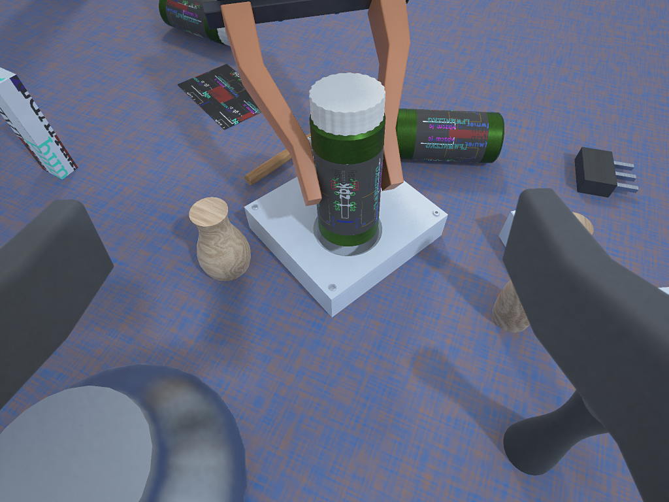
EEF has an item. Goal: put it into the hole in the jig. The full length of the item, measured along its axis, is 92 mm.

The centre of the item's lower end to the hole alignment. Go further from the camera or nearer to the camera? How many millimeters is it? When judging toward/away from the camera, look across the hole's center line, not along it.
1.2 mm further

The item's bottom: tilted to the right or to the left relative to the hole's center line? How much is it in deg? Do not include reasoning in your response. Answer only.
2° right

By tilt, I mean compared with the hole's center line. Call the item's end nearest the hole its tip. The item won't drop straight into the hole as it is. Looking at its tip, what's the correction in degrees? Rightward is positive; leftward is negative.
-2°

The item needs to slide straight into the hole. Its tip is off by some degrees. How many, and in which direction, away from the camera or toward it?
4 degrees, toward the camera.

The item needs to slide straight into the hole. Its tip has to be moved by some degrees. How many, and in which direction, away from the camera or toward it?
4 degrees, away from the camera.

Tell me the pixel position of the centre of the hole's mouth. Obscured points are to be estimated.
[347, 227]

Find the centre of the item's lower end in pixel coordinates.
[348, 226]

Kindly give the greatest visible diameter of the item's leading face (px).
53

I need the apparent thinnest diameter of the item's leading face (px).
39

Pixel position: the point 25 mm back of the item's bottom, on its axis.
[348, 196]

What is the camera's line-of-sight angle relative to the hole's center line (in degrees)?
39

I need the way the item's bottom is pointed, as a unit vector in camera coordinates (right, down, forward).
[0.03, 0.64, 0.76]

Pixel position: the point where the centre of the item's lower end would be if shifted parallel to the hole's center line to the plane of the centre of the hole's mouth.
[348, 229]
